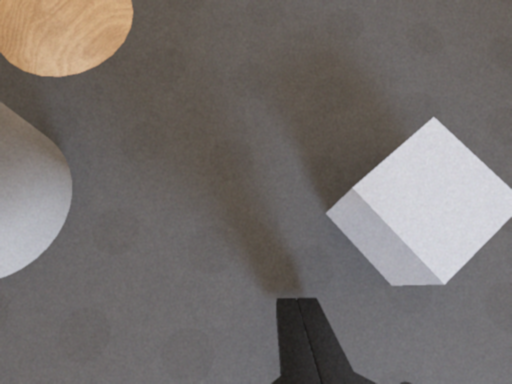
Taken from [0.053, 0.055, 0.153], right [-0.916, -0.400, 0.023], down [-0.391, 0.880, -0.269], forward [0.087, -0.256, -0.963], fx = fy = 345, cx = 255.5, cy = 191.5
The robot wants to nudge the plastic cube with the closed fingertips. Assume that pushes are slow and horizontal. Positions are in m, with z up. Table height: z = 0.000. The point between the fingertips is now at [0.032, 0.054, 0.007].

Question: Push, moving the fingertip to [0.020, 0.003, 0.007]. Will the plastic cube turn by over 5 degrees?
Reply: Yes

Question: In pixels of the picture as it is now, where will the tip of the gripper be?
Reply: [366, 205]

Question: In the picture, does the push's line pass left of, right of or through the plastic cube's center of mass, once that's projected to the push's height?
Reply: Left of it
